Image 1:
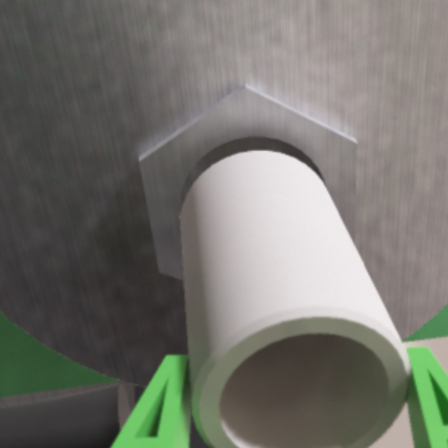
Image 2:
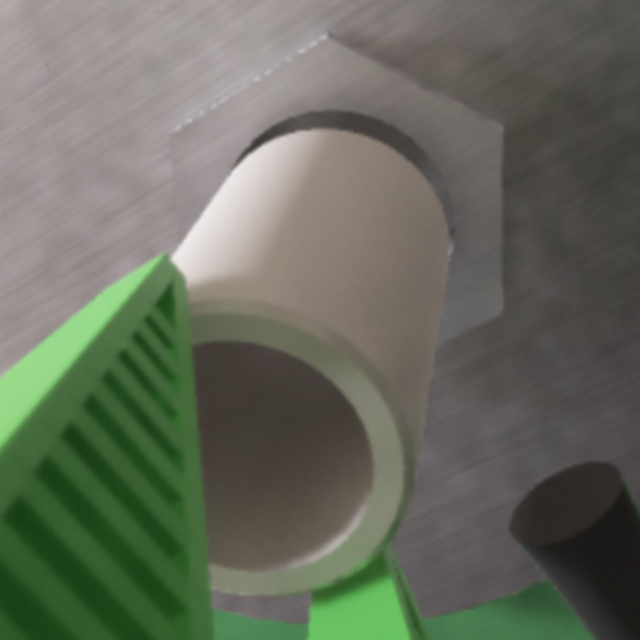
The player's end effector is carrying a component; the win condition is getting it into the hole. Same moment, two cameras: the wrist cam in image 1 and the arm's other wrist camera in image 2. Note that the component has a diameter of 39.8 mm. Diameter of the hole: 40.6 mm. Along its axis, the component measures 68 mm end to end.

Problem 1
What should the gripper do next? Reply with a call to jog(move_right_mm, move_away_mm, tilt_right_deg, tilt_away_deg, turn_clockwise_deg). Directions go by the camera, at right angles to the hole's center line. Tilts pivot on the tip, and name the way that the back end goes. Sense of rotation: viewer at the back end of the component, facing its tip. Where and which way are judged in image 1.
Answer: jog(0.3, 0.2, 0, 0, 0)
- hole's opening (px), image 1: (255, 209)
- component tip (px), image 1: (258, 224)
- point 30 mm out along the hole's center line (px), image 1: (270, 266)
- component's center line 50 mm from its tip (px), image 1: (289, 340)
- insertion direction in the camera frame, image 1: [-0.20, -0.58, 0.79]
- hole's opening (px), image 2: (335, 225)
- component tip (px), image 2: (328, 245)
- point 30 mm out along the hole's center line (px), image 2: (307, 294)
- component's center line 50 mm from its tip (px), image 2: (271, 386)
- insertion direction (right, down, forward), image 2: [0.18, -0.39, 0.90]
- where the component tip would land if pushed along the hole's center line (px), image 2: (336, 226)
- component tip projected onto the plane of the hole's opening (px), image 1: (254, 209)
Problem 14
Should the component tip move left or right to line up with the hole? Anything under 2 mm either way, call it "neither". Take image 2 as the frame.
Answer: neither
